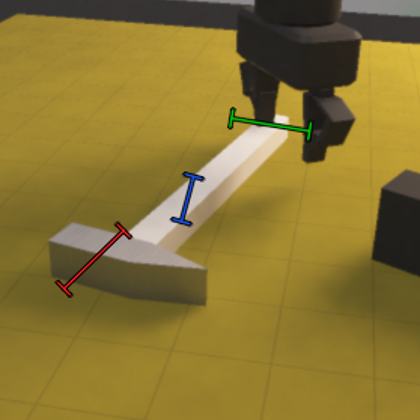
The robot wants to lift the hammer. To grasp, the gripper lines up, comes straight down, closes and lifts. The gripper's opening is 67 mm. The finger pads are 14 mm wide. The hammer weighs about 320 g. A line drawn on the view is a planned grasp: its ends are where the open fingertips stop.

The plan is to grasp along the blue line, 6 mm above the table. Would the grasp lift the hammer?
No
